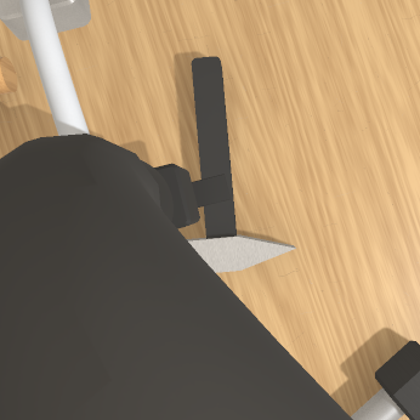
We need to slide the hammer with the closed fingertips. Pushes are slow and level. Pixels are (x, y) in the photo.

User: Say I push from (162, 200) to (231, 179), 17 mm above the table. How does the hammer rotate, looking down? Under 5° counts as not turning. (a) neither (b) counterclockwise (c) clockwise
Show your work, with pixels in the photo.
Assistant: In the photo, it goes mostly right.
The center of mass is at (218, 244).
The push's line passes above the center of mass.
Pushing right, above the center of mass, turns it clockwise.
Answer: c
